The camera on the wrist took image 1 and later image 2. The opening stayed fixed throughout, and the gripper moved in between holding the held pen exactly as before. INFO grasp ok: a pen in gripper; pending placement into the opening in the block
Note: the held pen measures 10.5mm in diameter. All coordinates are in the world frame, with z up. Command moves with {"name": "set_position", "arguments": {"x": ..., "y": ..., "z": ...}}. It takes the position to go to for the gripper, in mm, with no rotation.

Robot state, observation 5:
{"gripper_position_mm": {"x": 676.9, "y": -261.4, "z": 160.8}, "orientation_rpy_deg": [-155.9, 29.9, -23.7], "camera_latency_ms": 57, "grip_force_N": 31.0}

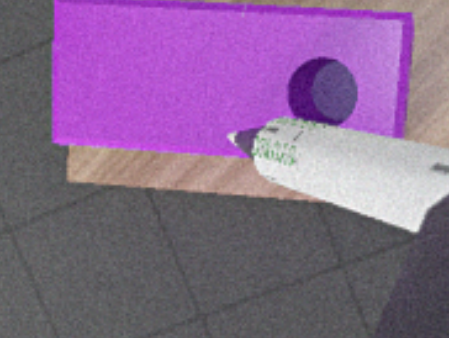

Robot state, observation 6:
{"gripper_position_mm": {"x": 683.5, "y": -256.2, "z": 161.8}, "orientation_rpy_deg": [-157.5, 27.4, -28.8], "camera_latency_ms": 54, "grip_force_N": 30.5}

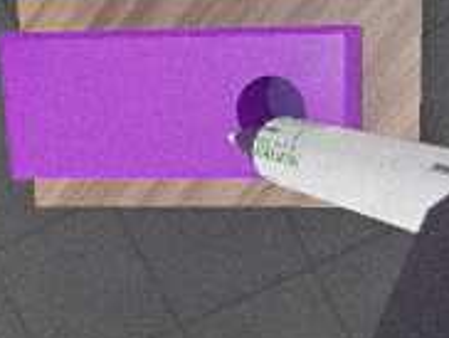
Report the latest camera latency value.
54 ms
